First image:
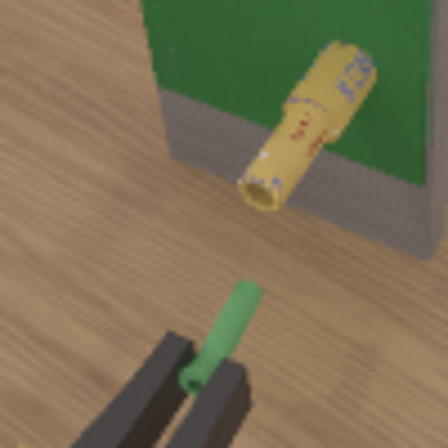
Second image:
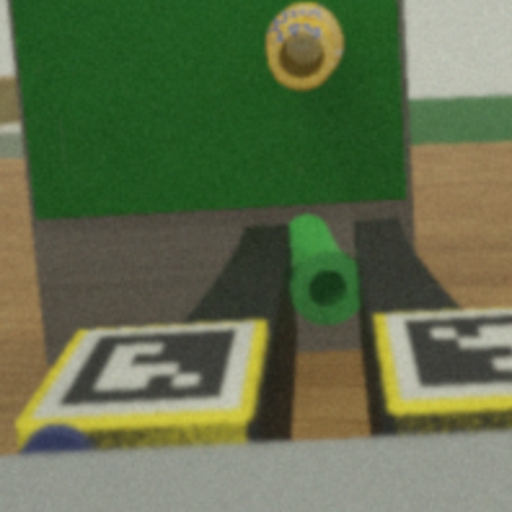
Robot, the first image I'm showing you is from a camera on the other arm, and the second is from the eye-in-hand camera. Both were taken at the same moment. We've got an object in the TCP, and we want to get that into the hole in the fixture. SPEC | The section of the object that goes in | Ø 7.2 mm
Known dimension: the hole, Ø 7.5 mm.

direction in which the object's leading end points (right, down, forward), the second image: [-0.09, -0.07, 0.99]
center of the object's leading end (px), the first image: (249, 289)
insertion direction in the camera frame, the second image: [0.02, -0.14, 0.99]
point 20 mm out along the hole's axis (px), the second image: (298, 70)
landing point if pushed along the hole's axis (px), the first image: (265, 266)
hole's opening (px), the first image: (258, 195)
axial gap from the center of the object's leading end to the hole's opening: 0.7 cm
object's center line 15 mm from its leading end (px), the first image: (223, 338)
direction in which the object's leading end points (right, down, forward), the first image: [0.39, -0.62, 0.68]
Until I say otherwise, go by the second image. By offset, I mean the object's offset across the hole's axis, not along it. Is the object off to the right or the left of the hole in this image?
The right
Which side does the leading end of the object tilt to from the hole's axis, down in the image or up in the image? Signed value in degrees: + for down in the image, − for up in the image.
4
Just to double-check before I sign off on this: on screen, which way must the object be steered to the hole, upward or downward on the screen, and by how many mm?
Upward, 29 mm
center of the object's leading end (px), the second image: (307, 236)
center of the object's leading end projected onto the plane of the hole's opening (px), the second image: (307, 223)
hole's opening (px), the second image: (301, 56)
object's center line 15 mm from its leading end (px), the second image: (316, 260)
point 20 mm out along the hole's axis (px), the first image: (213, 260)
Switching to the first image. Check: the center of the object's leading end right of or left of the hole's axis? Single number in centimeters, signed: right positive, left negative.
1.1
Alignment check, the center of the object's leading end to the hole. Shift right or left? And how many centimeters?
1.1 cm left
